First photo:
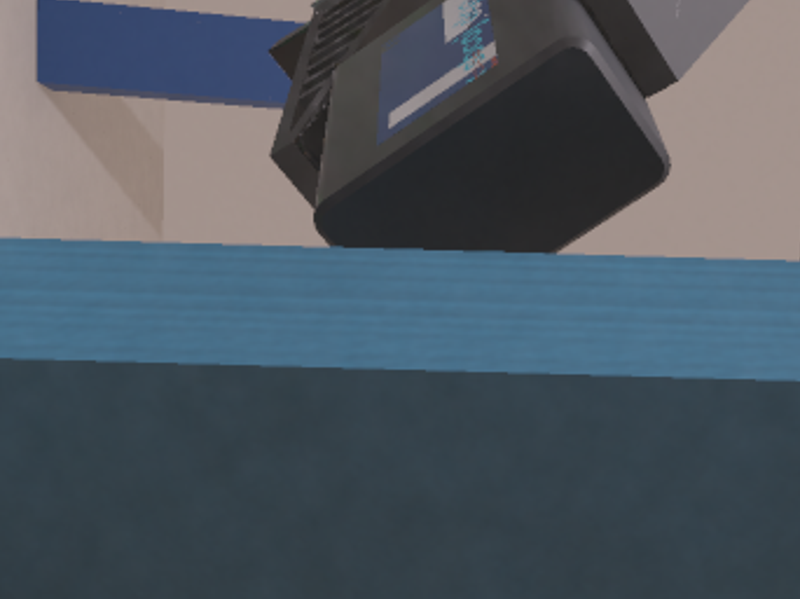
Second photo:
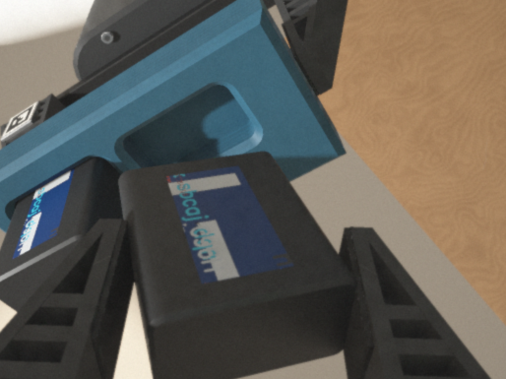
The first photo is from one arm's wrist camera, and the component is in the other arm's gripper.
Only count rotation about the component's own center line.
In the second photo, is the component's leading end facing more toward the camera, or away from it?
Away

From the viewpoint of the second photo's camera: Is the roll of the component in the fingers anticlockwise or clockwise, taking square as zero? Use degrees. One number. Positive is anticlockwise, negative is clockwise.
1

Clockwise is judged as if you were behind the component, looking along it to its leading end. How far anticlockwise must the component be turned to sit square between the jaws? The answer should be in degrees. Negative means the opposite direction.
-1
